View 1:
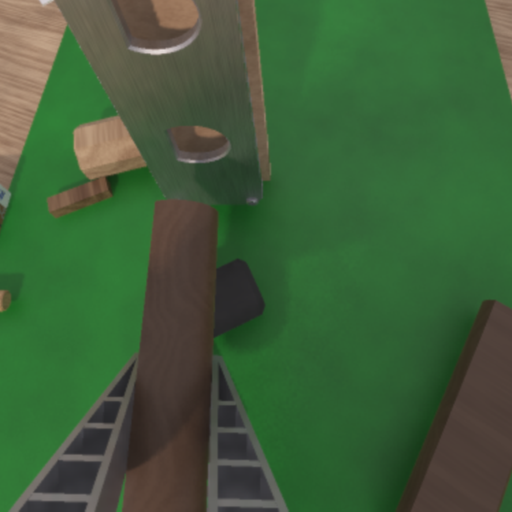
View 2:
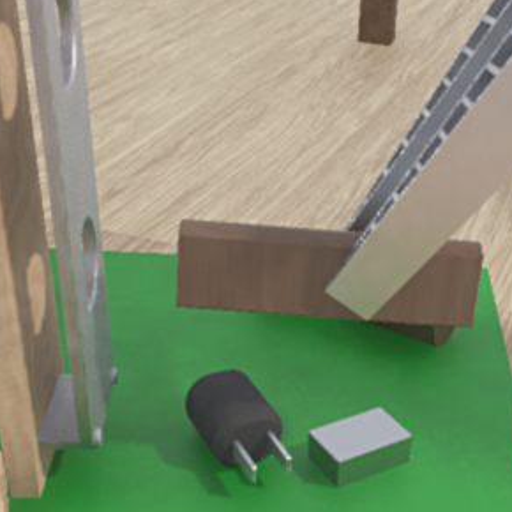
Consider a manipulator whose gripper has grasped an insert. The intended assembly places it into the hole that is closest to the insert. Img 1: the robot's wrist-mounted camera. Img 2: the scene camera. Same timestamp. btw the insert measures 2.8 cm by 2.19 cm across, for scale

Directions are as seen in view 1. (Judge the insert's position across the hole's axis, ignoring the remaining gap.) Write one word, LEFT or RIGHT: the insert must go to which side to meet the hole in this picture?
RIGHT
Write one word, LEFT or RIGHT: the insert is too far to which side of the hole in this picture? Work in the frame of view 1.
LEFT
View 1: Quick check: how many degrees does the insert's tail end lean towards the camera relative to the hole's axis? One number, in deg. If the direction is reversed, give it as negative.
-3
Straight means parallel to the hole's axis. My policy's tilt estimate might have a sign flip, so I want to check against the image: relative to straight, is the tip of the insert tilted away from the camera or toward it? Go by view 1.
The tip is tilted toward the camera.
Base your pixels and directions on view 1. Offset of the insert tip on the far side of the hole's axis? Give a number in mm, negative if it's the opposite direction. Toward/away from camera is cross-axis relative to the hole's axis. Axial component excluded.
-1.6
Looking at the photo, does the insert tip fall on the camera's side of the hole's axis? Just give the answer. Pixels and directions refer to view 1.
yes
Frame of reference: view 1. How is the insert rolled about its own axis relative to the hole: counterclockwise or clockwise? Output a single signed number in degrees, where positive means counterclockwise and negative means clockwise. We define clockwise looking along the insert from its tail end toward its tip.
-9
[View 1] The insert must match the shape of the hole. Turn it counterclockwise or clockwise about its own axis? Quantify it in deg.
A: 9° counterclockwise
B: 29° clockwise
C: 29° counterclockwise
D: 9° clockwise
A
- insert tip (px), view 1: (180, 212)
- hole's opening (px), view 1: (192, 145)
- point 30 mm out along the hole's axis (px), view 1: (187, 217)
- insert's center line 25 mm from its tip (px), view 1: (174, 284)
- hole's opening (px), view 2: (89, 263)
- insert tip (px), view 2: (179, 262)
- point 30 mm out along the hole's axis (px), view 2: (183, 265)
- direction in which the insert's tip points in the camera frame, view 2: [-1.00, -0.07, -0.06]
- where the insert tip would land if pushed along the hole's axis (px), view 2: (87, 261)
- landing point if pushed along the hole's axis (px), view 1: (185, 143)
